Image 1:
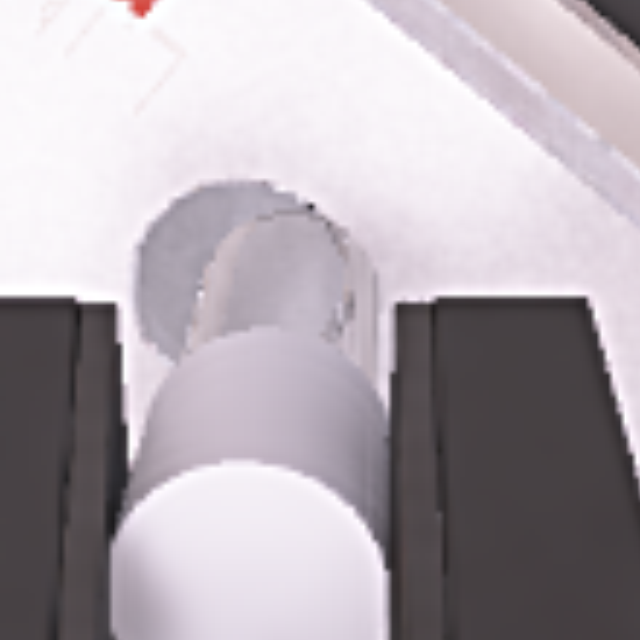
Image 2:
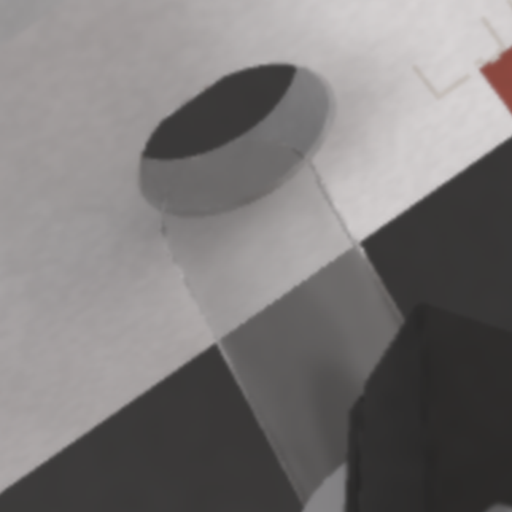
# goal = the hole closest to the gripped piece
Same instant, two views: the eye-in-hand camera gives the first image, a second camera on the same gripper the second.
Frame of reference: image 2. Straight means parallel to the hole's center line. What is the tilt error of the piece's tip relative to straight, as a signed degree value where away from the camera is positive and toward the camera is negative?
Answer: +3°
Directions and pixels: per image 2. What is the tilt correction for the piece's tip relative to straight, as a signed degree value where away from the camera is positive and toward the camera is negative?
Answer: -3°
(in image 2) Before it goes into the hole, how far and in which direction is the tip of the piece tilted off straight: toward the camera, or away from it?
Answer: 3° away from the camera
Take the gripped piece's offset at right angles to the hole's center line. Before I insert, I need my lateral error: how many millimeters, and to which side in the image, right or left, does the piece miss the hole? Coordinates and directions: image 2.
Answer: 1.6 mm, left
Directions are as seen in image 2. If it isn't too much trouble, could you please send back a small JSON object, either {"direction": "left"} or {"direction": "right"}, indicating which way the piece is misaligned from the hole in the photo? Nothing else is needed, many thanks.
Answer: {"direction": "left"}
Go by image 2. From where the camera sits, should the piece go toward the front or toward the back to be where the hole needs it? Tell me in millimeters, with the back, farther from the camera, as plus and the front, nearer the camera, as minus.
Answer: -2.2 mm
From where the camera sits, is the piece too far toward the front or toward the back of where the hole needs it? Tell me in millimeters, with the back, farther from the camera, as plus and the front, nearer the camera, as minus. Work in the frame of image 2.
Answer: +2.2 mm
